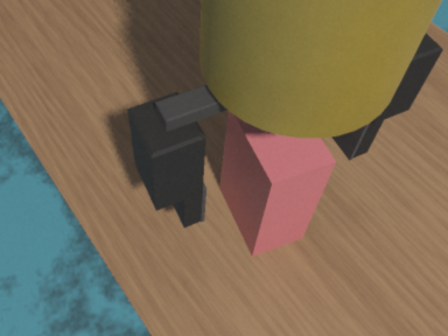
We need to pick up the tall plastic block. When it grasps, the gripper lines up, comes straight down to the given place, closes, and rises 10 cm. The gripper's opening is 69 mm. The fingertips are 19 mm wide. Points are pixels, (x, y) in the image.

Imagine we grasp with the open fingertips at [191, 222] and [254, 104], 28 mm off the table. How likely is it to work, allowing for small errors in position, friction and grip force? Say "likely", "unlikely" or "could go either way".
unlikely
